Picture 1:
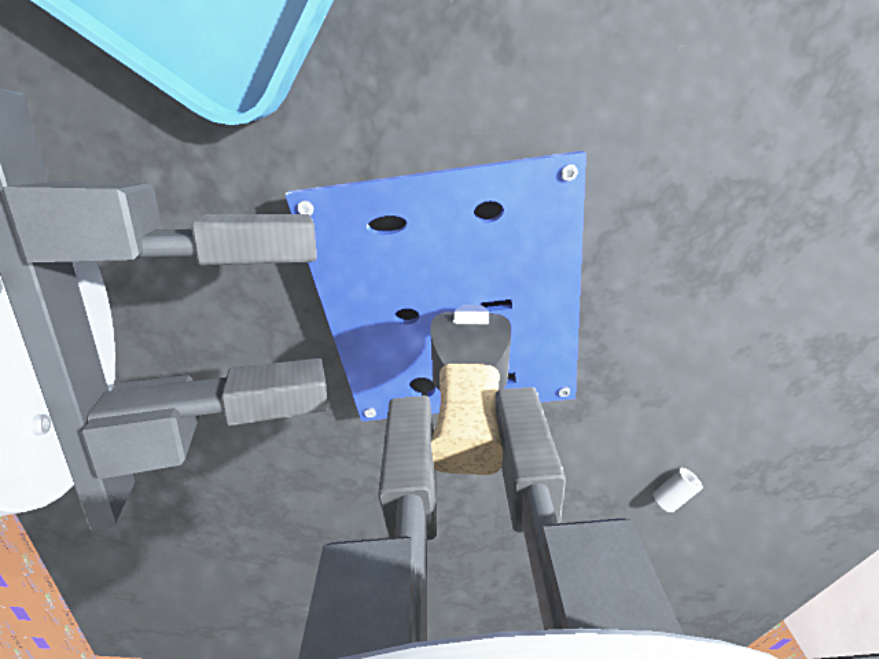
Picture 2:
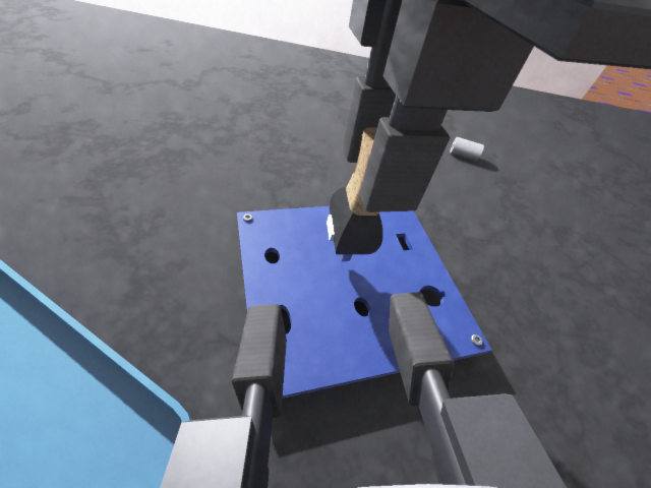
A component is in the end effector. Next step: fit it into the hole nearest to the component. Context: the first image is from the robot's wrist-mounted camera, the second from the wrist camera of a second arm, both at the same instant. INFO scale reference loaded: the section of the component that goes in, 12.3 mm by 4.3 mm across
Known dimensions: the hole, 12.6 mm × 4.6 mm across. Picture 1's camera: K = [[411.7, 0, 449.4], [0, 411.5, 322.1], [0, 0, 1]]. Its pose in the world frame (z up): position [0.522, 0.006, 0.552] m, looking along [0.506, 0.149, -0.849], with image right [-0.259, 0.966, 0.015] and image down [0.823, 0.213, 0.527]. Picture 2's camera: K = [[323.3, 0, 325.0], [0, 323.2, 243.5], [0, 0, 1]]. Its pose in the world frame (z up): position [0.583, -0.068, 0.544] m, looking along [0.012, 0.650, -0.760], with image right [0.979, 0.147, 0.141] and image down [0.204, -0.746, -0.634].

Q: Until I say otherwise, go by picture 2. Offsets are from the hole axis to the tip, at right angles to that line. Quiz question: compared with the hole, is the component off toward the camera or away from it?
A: Toward it
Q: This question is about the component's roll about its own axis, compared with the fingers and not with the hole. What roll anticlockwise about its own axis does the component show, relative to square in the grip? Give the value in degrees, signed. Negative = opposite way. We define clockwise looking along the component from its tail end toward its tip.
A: -3
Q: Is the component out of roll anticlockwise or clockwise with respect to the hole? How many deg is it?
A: clockwise, 7°
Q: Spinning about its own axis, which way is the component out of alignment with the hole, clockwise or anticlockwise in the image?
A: It's out clockwise.
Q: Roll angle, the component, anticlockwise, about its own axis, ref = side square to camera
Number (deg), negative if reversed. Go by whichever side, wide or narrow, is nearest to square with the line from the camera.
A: 25
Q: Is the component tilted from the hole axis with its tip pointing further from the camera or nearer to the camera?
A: further
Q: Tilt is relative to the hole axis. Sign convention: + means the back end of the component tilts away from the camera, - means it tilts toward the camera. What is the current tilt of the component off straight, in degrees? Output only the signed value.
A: -4
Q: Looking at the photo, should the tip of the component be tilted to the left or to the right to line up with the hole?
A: To the right.
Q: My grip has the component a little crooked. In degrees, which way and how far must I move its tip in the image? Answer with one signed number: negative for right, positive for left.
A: -2°
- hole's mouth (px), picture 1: x=496, y=305
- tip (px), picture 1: x=472, y=307
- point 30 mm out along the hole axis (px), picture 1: x=506, y=349
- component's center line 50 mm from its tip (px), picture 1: x=468, y=398
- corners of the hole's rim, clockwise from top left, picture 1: x=479, y=302, x=511, y=298, x=512, y=308, x=480, y=312
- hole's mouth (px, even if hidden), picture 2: x=341, y=248
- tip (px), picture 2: x=341, y=256
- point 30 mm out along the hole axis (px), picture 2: x=353, y=209
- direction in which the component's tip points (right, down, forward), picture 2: [-0.16, 0.57, 0.81]
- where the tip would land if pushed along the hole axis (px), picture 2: x=339, y=263
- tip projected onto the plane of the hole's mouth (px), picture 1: x=471, y=300
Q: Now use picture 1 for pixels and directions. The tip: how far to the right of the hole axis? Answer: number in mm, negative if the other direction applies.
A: -9.3
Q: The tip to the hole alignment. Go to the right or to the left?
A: right
